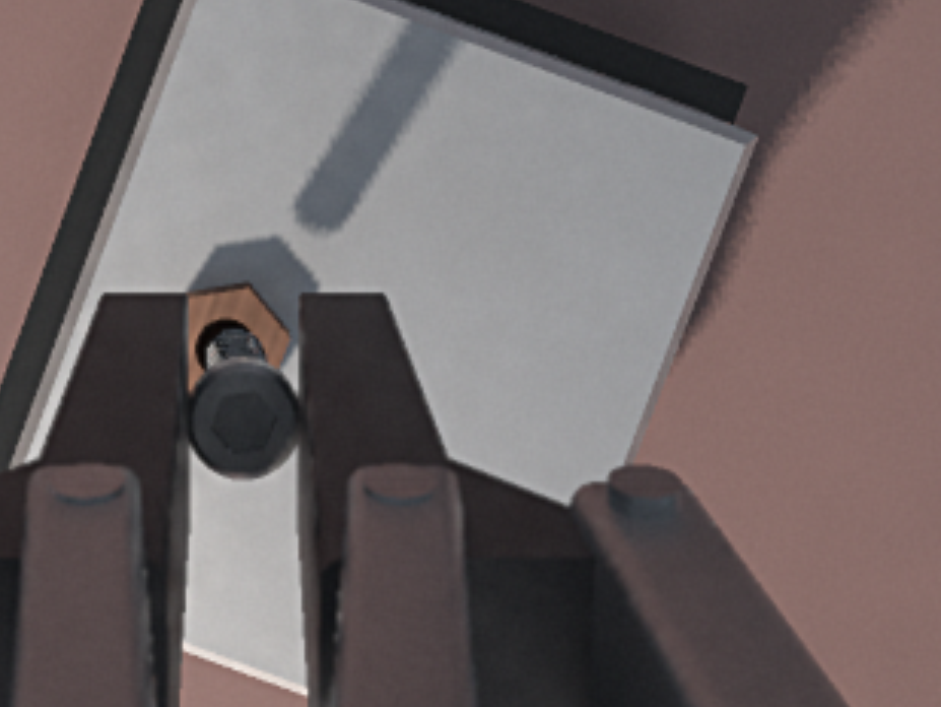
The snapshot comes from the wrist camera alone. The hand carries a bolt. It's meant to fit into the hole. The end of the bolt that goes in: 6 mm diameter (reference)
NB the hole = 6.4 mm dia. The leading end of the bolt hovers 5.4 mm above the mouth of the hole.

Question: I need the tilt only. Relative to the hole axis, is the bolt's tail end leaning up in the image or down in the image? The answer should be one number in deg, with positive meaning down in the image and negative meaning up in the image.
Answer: -6

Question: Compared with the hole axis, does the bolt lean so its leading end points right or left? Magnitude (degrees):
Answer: left, 1°

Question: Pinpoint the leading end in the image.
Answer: (236, 357)

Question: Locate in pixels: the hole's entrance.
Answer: (225, 349)

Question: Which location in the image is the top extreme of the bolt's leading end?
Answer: (236, 328)

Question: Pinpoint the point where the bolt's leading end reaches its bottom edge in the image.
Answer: (236, 386)

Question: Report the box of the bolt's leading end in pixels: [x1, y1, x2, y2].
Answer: [207, 328, 264, 386]

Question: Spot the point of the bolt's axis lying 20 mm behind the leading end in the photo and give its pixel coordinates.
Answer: (239, 385)

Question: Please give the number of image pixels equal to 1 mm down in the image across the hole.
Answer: 9.5

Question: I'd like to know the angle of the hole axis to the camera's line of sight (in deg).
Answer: 13°

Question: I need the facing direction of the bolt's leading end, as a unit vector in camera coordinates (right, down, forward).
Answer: [-0.02, 0.07, 1.00]

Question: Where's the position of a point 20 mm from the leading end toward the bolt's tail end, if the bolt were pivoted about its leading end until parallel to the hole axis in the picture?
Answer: (235, 409)

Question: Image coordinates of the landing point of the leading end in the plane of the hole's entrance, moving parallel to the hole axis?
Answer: (236, 345)
